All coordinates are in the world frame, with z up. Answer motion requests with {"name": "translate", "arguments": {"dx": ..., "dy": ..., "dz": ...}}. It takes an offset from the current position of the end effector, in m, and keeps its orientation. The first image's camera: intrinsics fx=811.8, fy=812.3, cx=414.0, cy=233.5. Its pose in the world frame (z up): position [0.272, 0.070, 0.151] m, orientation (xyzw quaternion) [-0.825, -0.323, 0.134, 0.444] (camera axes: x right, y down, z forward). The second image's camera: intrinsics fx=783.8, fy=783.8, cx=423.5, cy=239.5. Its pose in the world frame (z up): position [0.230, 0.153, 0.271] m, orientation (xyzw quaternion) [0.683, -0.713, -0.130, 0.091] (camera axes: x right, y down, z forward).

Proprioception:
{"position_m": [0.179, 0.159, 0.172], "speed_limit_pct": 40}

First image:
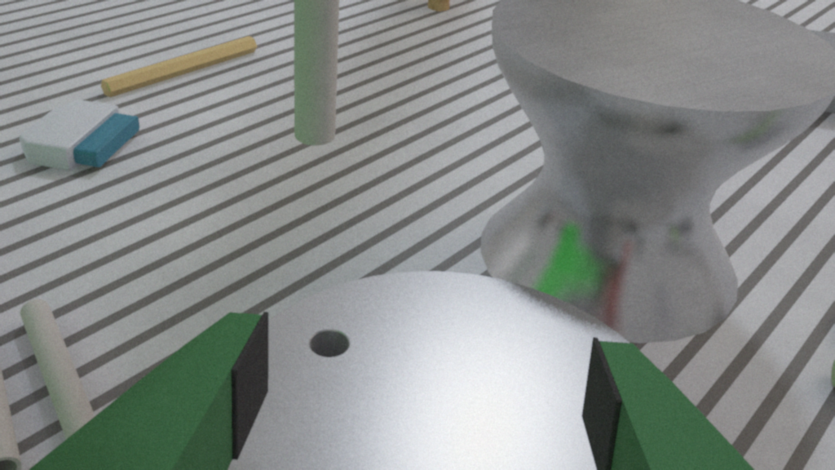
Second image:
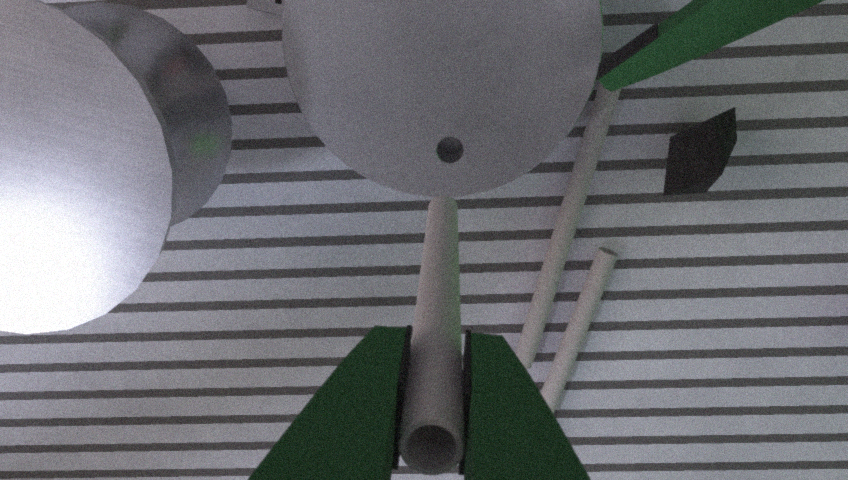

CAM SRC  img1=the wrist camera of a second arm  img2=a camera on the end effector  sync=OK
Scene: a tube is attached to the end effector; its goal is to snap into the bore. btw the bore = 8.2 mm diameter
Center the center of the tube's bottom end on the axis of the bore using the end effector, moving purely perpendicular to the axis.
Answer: {"name": "translate", "arguments": {"dx": 0.005, "dy": -0.001, "dz": 0.000}}
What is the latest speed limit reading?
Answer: 40%
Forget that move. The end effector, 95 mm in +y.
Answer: {"name": "translate", "arguments": {"dx": 0.000, "dy": 0.095, "dz": 0.000}}
